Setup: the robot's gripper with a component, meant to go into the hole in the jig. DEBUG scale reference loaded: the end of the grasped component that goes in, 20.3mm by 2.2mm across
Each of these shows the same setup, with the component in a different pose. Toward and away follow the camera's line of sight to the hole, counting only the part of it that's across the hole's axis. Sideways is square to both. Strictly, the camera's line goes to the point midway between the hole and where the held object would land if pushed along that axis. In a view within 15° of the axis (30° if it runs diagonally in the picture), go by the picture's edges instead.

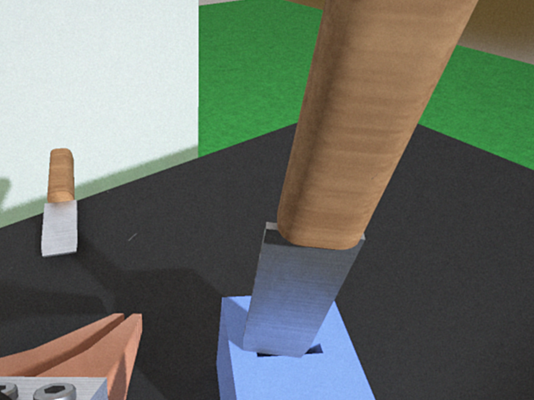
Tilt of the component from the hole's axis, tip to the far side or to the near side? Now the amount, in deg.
far side, 1.4 degrees

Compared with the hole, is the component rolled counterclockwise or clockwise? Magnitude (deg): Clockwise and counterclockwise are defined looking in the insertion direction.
clockwise, 12.3 degrees

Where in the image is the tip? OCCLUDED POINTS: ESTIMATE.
(272, 352)

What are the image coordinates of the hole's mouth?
(289, 350)

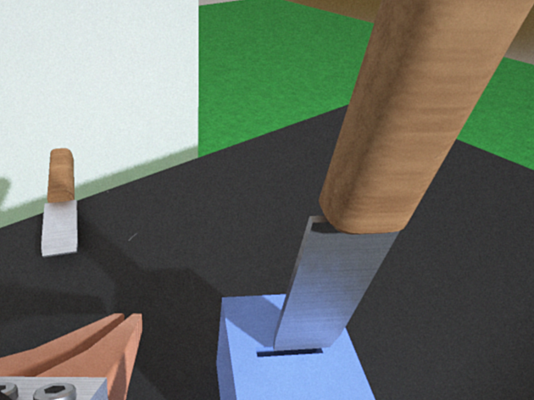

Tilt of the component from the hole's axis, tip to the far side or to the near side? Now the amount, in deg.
0.0 degrees

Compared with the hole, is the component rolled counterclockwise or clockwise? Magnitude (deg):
0.0 degrees

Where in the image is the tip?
(301, 347)

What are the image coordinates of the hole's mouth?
(289, 350)

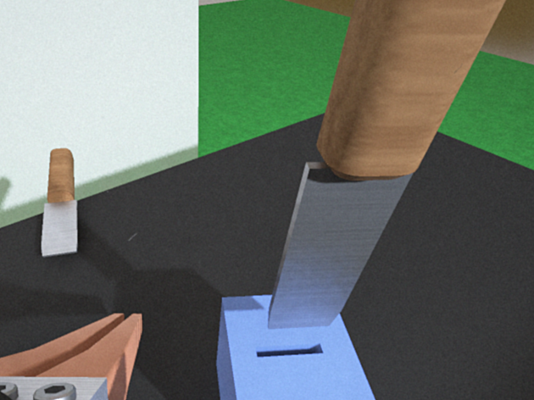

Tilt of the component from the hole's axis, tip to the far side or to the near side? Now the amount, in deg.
0.0 degrees

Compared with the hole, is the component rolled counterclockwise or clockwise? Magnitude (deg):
0.0 degrees

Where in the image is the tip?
(298, 326)

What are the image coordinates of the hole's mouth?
(289, 350)

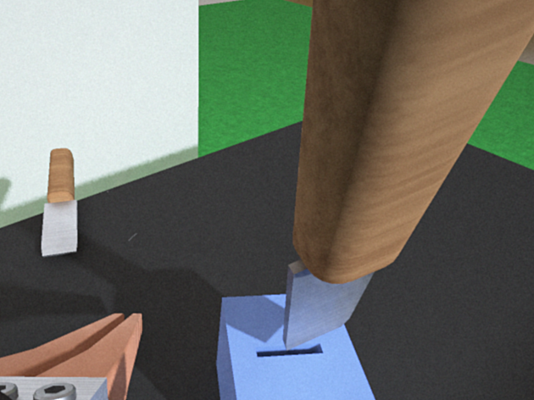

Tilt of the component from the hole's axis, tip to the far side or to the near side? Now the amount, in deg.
far side, 18.4 degrees

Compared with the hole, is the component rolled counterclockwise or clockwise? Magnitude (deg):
counterclockwise, 15.6 degrees

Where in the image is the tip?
(313, 337)

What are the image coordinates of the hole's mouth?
(289, 350)

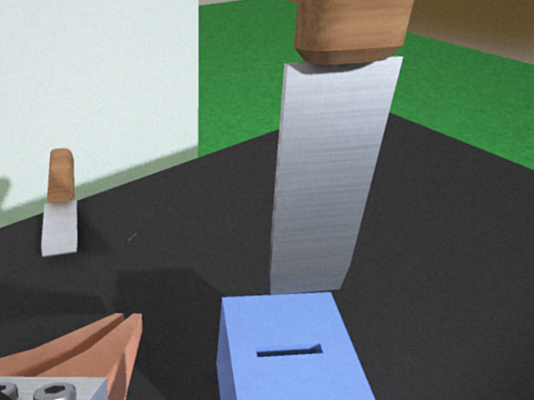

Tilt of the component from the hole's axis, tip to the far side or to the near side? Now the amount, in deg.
near side, 7.9 degrees

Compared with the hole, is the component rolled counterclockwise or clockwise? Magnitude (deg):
counterclockwise, 0.5 degrees

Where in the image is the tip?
(305, 290)

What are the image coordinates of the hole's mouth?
(289, 350)

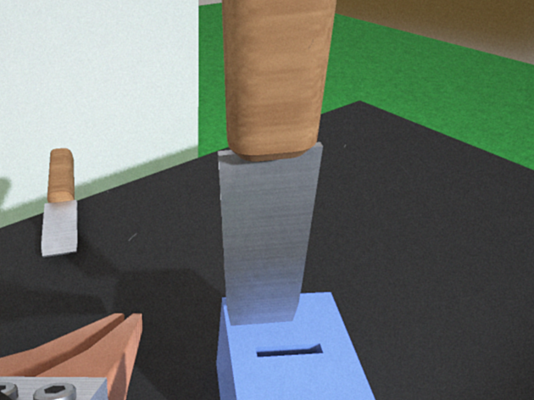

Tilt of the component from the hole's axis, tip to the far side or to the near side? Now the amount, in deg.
near side, 3.2 degrees

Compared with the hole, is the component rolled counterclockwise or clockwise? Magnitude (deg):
clockwise, 2.6 degrees

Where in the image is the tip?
(261, 322)

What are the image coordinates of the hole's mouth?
(289, 350)

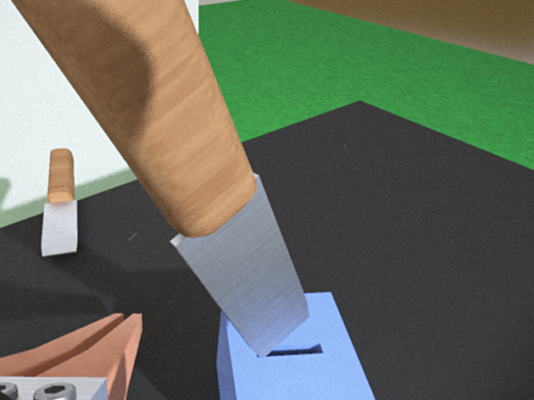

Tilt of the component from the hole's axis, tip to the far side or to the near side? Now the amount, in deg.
far side, 14.4 degrees

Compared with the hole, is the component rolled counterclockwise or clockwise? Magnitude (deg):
counterclockwise, 28.6 degrees

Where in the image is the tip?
(284, 336)

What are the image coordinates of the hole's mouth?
(289, 350)
